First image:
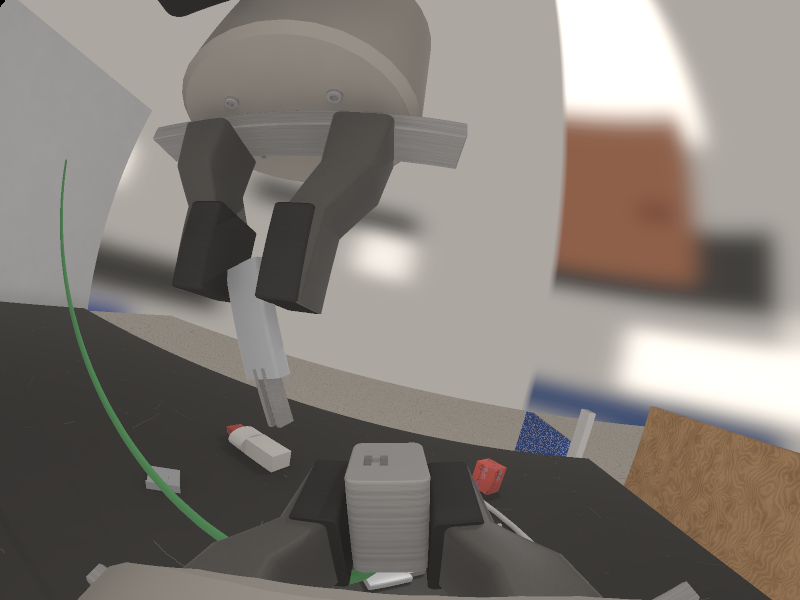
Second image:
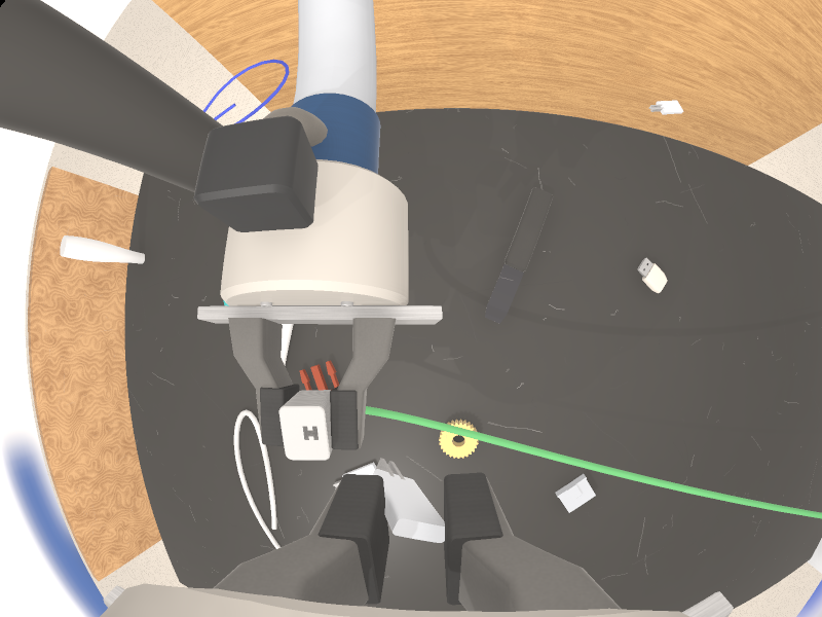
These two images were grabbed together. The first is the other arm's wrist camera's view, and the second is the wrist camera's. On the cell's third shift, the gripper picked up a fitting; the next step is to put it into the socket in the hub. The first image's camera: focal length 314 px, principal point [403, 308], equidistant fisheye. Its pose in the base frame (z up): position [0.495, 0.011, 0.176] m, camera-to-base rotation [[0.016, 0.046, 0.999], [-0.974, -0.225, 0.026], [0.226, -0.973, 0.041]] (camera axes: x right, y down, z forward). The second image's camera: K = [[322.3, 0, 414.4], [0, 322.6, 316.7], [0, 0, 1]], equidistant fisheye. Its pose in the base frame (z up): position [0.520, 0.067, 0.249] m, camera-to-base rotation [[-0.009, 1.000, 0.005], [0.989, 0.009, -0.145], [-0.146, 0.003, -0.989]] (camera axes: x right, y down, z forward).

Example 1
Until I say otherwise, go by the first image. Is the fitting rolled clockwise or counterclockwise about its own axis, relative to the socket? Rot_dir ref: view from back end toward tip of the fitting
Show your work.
Across its tip, its midline runs from [274, 427] to [287, 420]
Matched to the socket, that would run from [278, 427] to [284, 420]
So it's rolled about 27° clockwise
Answer: Clockwise

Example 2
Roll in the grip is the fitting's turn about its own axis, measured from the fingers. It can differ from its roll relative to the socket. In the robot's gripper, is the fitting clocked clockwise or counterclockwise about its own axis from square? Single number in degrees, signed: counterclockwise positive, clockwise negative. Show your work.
Across its tip, its midline runs from [274, 427] to [287, 420]
Square in the fingers, that would run from [277, 427] to [284, 420]
So it's rolled about 26° clockwise
Answer: -26

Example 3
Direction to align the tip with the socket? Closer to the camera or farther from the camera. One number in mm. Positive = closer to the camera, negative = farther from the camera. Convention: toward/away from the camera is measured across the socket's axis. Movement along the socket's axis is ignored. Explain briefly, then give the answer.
The first image: tip at [281, 423], socket at [375, 460]
The second image: tip at [384, 465], socket at [310, 433]
Let g be the gap along the axis, d the offset away from the first image's camera, and s the offset to the right in the first image
s ≈ -24.1 mm
In the first image it looks 9.9 mm out along the axis: 0.91 g + 0.42 d + 0.07 s = 9.9
In the second image it looks 29.9 mm across the axis (right is positive): 0.75 d - 0.66 s = 29.9
Solving: g = 4.1 mm, d = 18.7 mm
Answer: 18.7

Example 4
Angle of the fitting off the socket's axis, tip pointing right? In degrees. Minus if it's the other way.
12

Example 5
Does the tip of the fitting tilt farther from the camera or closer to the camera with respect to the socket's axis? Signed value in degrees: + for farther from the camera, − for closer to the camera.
0
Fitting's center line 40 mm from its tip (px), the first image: [248, 286]
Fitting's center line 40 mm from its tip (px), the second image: [414, 519]
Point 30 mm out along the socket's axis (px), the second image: [290, 467]
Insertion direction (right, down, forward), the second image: [-0.09, -0.01, 1.00]
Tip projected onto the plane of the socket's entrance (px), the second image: [384, 460]
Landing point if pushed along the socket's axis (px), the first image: [282, 437]

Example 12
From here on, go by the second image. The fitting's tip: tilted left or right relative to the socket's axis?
Left
